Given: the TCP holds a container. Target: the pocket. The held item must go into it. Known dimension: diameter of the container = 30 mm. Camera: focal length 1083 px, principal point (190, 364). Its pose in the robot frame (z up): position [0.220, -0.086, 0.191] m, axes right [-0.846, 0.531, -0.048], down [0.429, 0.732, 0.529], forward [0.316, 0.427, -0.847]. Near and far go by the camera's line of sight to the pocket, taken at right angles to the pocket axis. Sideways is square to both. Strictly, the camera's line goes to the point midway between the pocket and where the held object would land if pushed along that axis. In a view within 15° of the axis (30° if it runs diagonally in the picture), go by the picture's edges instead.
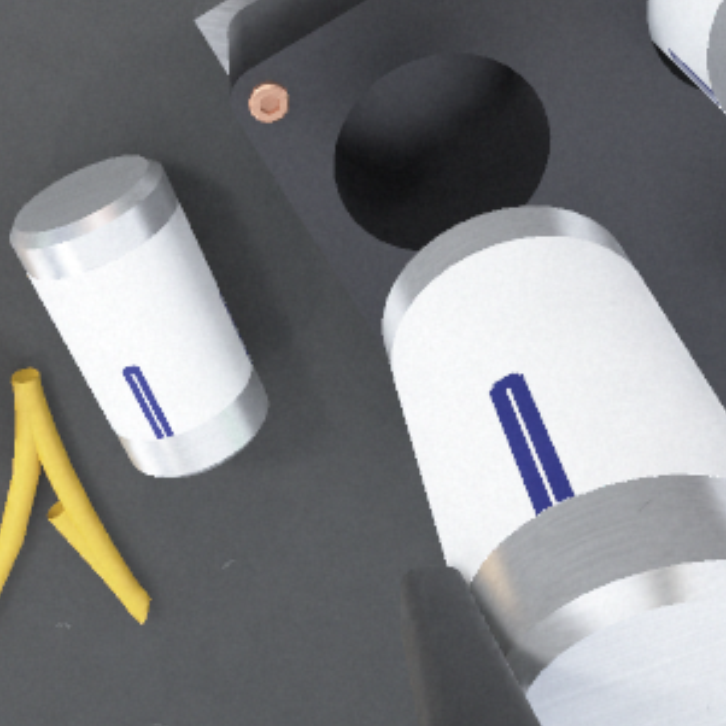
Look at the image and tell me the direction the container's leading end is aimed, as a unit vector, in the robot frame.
[0.01, -0.15, -0.99]
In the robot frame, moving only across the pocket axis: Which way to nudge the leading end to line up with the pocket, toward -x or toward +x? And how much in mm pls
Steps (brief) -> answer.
Move to the right ≈ 0.1 mm, along [-1.00, 0.08, -0.01]
Move further from the camera ≈ -1.4 mm, along [0.08, 0.99, -0.07]
x: 0.1 × -1.0 + -1.4 × 0.08 = -0.2 mm
Final answer: -x, 0.2 mm
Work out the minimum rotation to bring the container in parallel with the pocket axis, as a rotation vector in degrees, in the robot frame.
[5, 0, 0]
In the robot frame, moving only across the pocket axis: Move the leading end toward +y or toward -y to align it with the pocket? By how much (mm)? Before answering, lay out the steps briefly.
Move to the right ≈ 0.1 mm, along [-1.00, 0.08, -0.01]
Move further from the camera ≈ -1.4 mm, along [0.08, 0.99, -0.07]
y: 0.1 × 0.08 + -1.4 × 0.99 = -1.4 mm
Final answer: -y, 1.4 mm
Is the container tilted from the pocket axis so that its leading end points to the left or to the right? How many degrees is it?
Left, 1 degree
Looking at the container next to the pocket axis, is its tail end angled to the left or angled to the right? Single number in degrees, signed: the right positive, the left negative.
+1
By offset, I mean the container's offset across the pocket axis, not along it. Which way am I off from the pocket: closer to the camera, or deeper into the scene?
Deeper into the scene.
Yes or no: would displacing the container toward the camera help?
Yes
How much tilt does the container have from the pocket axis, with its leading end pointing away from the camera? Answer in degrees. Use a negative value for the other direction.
-5
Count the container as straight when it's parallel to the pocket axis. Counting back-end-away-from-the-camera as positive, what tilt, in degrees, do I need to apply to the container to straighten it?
-5 degrees
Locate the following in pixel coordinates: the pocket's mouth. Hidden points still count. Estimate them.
(441, 157)
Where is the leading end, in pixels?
(501, 303)
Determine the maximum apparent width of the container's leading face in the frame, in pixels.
220 px
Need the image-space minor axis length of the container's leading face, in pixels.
162 px
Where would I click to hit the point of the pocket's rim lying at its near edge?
(402, 65)
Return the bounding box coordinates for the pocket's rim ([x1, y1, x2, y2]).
[334, 53, 550, 251]
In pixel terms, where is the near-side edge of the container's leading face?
(468, 224)
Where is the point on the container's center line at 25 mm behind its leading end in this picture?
(564, 443)
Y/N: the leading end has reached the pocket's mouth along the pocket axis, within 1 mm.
No
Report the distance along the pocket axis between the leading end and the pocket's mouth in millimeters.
39.1 mm
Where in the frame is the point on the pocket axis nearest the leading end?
(498, 294)
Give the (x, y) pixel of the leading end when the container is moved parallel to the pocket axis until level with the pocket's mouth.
(443, 165)
